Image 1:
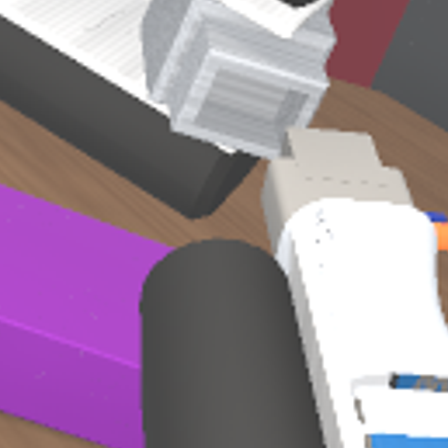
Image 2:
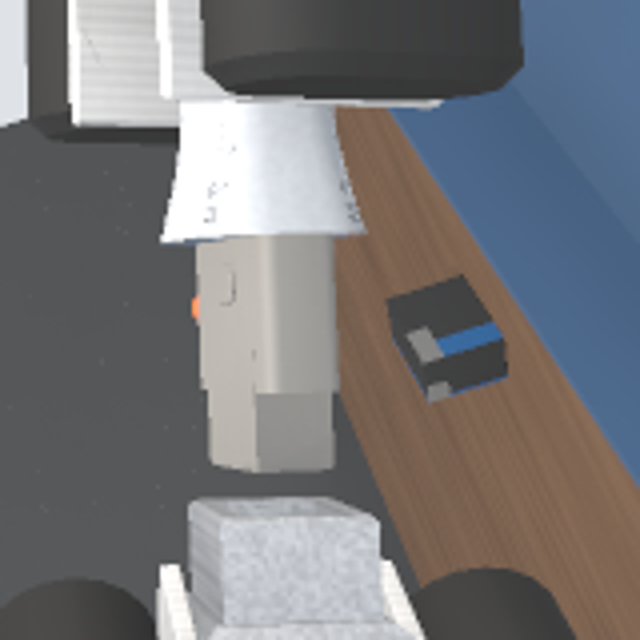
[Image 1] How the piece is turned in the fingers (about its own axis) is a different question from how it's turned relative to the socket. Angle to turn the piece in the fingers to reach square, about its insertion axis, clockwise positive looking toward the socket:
-9.0°
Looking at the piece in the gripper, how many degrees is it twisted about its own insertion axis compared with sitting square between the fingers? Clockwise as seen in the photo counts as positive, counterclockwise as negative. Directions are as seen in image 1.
9.0°
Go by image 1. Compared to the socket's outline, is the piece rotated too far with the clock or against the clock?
against
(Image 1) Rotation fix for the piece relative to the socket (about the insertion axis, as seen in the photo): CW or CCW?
CW
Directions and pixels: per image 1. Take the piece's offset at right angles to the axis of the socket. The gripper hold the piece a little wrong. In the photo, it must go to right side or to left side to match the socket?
Left side
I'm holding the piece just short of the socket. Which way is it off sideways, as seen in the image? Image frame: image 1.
Right.
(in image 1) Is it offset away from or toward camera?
Away
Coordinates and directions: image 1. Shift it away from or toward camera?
Toward
